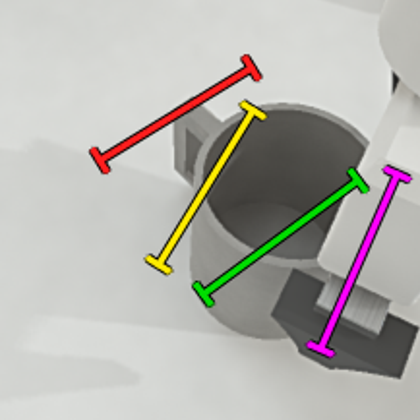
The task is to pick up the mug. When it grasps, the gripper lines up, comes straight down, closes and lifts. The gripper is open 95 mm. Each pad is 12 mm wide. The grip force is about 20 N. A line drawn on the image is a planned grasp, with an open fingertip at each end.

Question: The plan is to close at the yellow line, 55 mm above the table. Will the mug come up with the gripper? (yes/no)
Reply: yes
